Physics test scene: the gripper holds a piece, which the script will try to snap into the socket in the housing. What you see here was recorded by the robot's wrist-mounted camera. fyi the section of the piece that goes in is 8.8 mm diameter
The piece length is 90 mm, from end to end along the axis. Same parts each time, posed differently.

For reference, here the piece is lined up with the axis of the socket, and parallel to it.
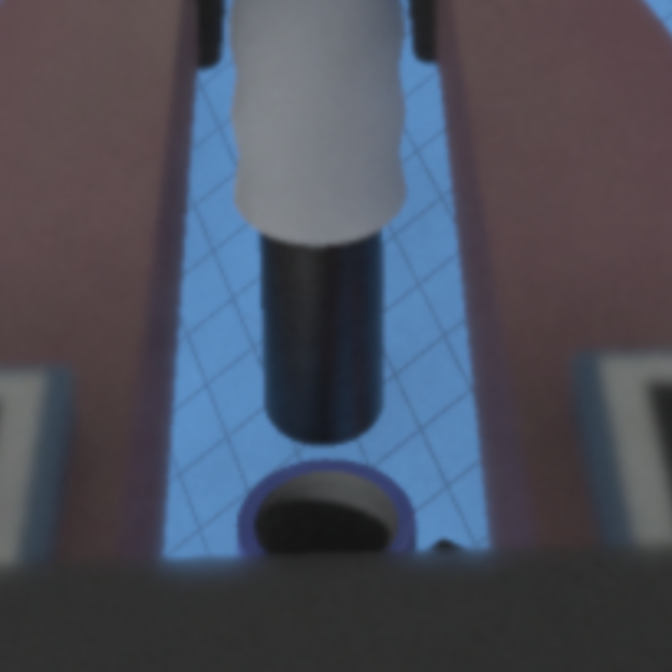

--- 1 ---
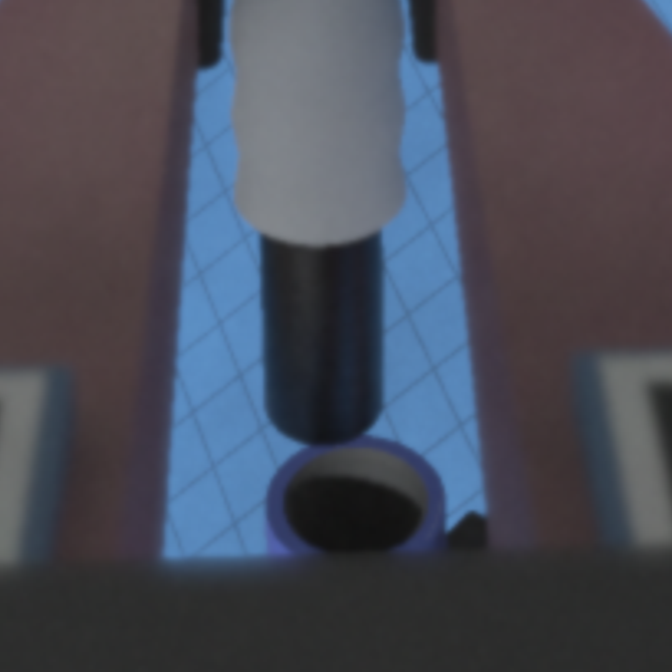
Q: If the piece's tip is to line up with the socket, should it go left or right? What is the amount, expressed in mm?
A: right, 2.2 mm
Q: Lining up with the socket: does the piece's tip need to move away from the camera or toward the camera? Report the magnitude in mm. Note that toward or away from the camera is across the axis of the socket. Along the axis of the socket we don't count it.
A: toward, 1.4 mm

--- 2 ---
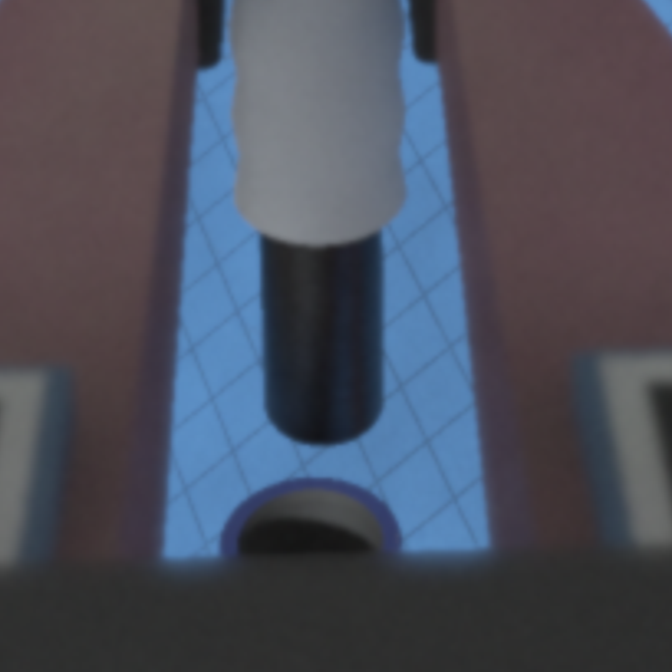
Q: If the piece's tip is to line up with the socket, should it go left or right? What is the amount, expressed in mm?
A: left, 1.4 mm
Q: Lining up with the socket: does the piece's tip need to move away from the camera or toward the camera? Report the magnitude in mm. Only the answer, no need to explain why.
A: toward, 2.6 mm

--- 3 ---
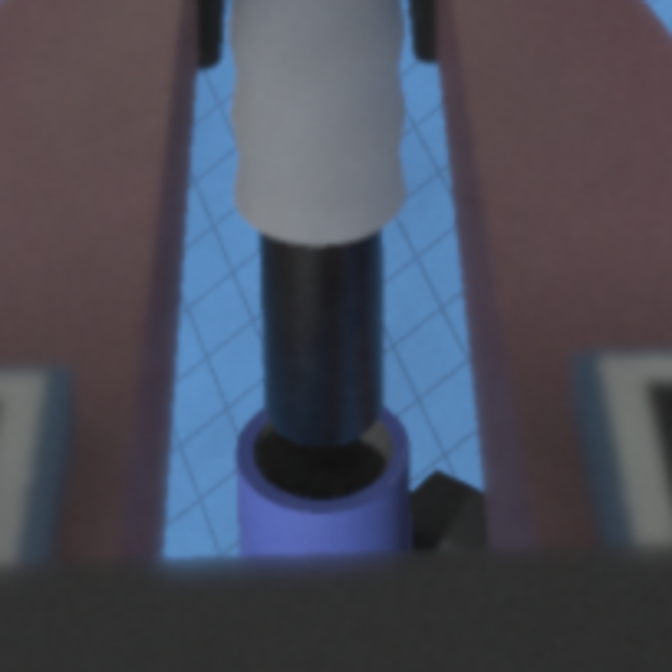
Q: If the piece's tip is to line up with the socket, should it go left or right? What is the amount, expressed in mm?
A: left, 0.1 mm
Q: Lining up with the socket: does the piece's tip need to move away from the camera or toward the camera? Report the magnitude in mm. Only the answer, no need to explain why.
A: away, 5.4 mm

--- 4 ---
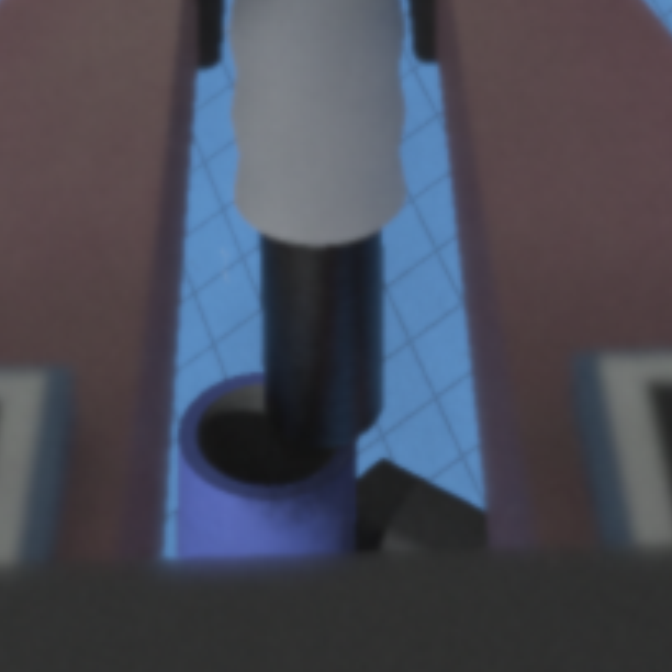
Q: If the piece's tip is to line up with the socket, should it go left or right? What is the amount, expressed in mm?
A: left, 4.0 mm
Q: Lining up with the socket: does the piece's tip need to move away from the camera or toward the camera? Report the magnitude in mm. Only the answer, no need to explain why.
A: away, 1.5 mm

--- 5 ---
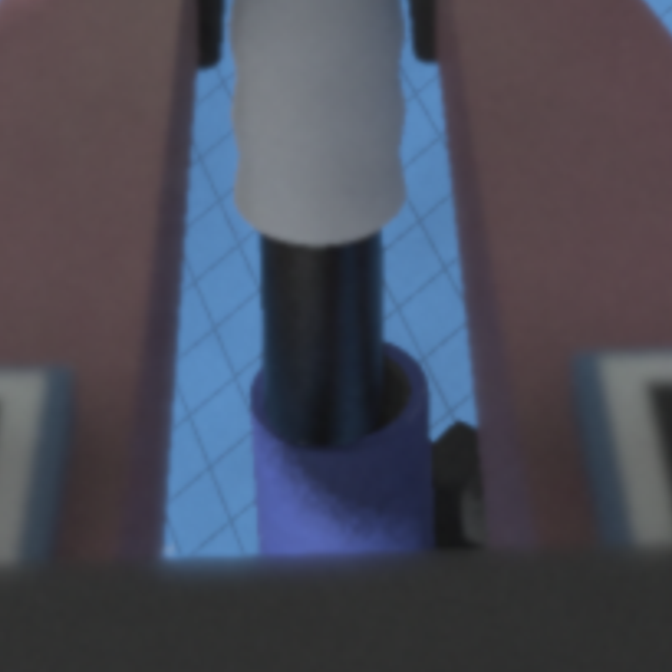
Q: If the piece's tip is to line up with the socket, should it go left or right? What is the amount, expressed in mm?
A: right, 1.2 mm
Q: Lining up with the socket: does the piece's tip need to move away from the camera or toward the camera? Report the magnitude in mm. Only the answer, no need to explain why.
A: away, 3.1 mm

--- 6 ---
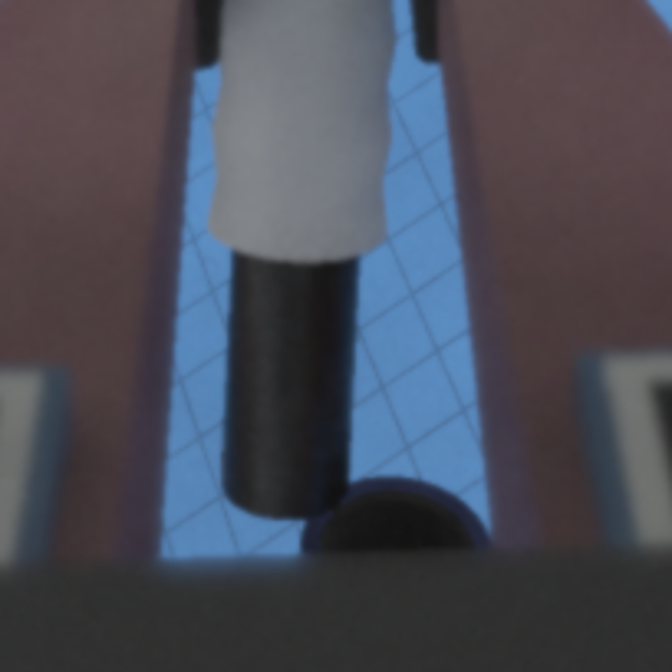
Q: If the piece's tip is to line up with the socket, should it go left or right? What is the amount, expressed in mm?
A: right, 8.0 mm

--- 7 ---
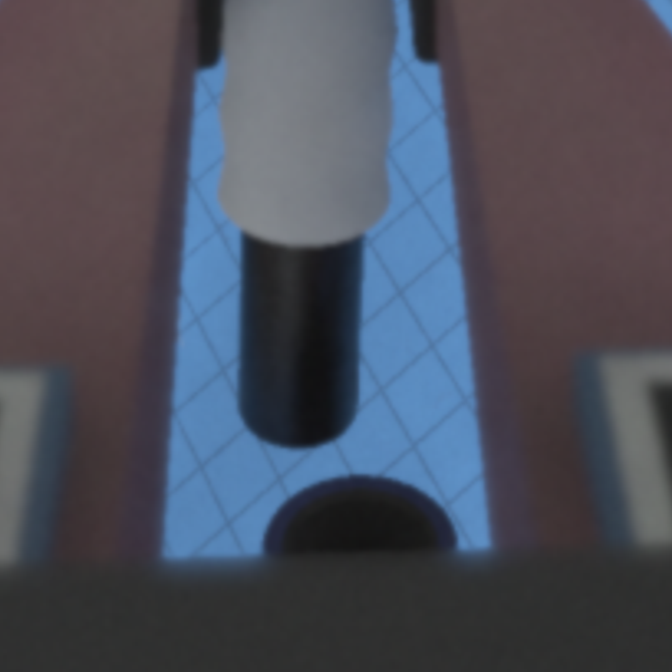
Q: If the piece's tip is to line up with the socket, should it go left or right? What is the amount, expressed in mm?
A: right, 4.2 mm
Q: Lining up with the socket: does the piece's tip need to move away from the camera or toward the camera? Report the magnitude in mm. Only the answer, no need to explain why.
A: toward, 11.4 mm
